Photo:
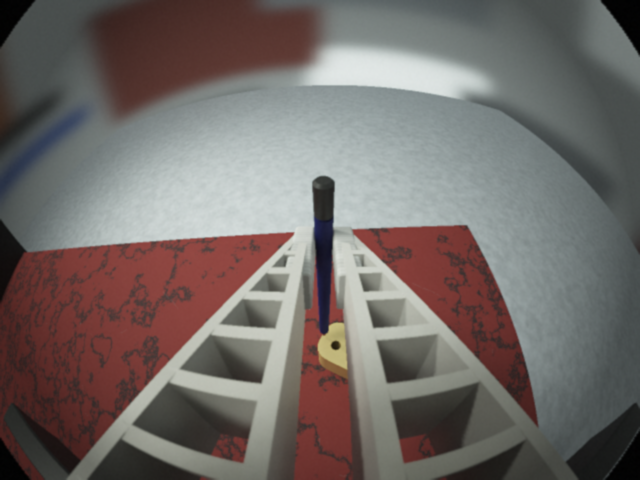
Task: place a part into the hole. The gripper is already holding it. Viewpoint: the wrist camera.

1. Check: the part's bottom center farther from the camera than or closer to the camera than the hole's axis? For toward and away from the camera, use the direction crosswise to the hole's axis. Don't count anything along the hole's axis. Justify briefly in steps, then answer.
Bottom at (324, 336), hole at (335, 345)
Gap along the axis ≈ 1.2 mm
Pushed straight in, it lands at (324, 336)
Its miss has a component of 8.0 px farther from the camera
Scale that way ≈ 1.15 px/mm
Offset = 8.0 / 1.15 = 7.0 mm
Answer: farther
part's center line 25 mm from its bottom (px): (324, 325)
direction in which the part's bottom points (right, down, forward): [0.02, 0.65, 0.76]
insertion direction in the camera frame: [0.02, 0.65, 0.76]
